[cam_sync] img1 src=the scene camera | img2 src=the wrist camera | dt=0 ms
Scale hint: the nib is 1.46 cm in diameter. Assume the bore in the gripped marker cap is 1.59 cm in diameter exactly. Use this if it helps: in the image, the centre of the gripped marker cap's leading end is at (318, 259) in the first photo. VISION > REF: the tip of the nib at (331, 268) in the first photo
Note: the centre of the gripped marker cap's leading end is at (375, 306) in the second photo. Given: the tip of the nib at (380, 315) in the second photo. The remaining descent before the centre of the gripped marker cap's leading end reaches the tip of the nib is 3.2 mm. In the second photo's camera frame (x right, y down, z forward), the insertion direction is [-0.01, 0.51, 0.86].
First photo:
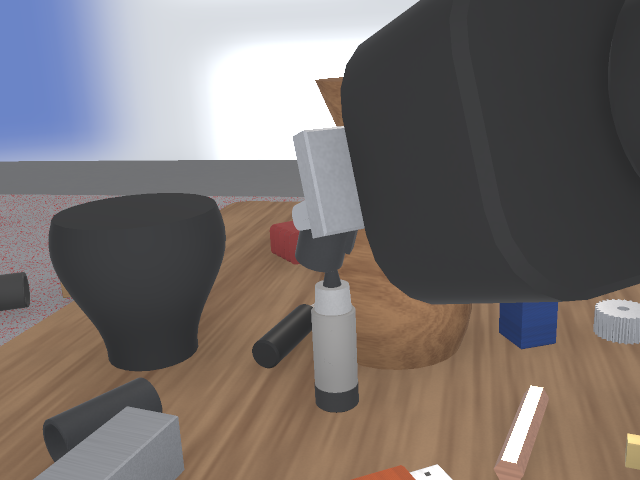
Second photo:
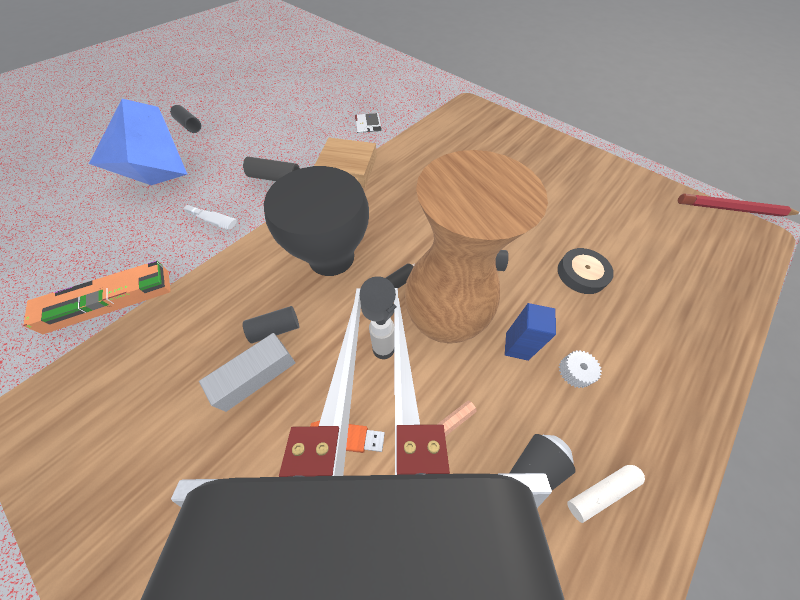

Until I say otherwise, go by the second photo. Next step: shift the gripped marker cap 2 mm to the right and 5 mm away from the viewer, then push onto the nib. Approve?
No. That move goes the wrong way. Tilt the gripped marker cap's back end 3° to the left and 19° away from the viewer, pivoting on its leading end. Shift the gripped marker cap 2 mm to the right and 5 mm toward the viewer. Then slide it straight on.
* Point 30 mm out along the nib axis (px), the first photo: (328, 191)
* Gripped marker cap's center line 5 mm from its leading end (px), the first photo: (321, 248)
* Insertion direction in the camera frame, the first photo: [0.05, 0.96, 0.27]
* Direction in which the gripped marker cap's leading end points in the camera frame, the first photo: [-0.19, 0.85, 0.49]
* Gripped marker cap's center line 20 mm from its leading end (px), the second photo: (376, 300)
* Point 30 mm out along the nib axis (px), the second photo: (378, 290)
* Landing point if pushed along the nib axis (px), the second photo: (376, 309)
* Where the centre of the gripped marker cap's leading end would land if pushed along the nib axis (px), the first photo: (319, 266)

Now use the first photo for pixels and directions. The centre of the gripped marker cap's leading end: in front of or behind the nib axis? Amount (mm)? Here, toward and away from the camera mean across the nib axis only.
3 mm behind

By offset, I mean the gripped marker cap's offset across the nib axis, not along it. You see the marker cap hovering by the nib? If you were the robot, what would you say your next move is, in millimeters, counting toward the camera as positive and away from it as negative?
+3 mm
